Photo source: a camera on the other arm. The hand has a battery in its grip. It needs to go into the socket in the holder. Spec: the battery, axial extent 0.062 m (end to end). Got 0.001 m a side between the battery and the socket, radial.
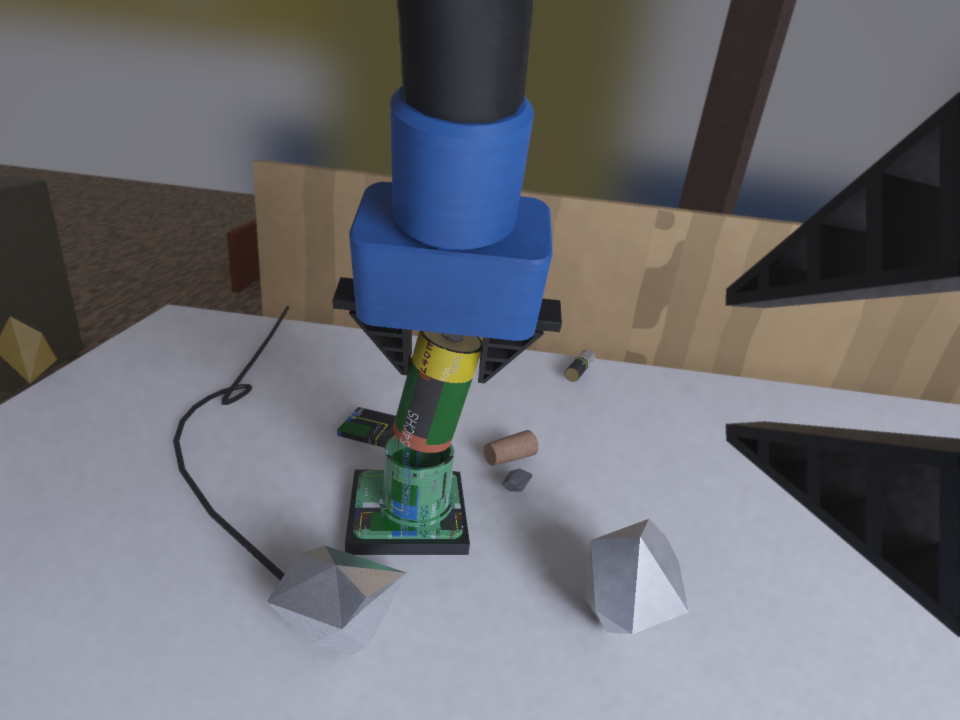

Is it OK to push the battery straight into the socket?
No. Swing the battery's upper end 11 degrees to the left, pivoting on its lower end. Move the battery 0.8 mm to the left and 4.0 mm away from the viewer. Then slide it straight in.
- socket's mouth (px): [419, 448]
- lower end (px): [422, 433]
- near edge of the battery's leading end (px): [420, 452]
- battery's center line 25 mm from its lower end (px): [433, 396]
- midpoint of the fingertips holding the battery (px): [444, 370]
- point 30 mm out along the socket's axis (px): [423, 402]
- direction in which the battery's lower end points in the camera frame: [-0.28, 0.85, 0.44]
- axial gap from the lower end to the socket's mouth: 12.8 mm
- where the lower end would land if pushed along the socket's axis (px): [421, 453]
